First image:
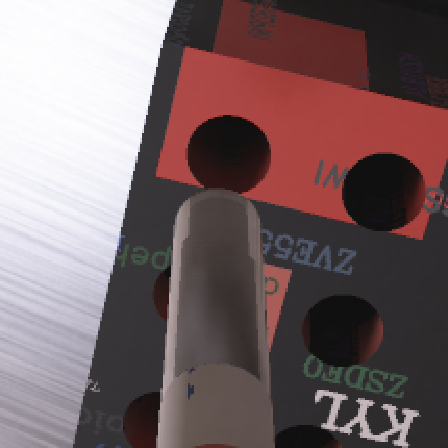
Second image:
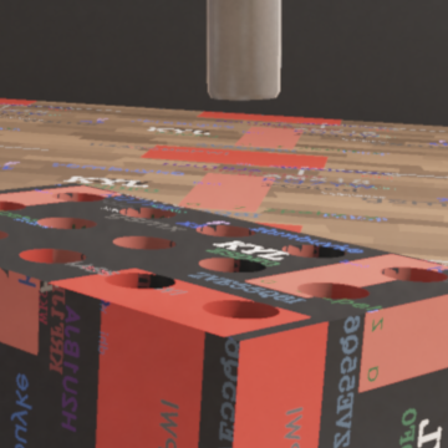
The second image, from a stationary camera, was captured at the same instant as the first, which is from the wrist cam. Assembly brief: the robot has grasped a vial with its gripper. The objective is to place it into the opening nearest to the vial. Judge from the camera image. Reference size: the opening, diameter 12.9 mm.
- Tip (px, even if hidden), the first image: (217, 226)
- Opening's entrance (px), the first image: (228, 155)
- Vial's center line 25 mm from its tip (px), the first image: (217, 303)
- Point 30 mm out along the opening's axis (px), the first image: (216, 231)
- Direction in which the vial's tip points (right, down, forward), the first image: [-0.01, -0.41, 0.91]
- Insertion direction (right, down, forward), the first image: [0.05, -0.43, 0.90]
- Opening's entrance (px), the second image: (241, 309)
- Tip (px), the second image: (243, 97)
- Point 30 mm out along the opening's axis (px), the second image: (253, 129)
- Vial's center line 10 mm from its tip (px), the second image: (243, 33)
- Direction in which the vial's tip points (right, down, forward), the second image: [0.02, 0.97, 0.23]
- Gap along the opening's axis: 35.3 mm
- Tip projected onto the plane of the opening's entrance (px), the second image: (229, 312)
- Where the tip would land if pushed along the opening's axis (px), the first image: (232, 137)

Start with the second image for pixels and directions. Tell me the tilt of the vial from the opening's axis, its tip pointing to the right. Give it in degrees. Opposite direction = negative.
+4

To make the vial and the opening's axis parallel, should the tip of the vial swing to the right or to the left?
Left

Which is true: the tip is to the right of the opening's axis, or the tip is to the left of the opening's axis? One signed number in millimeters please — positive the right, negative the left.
-1.8

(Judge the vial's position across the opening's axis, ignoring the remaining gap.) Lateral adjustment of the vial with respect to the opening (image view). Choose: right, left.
Right

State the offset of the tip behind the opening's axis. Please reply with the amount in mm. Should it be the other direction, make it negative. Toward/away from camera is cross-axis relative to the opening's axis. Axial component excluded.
-2.3
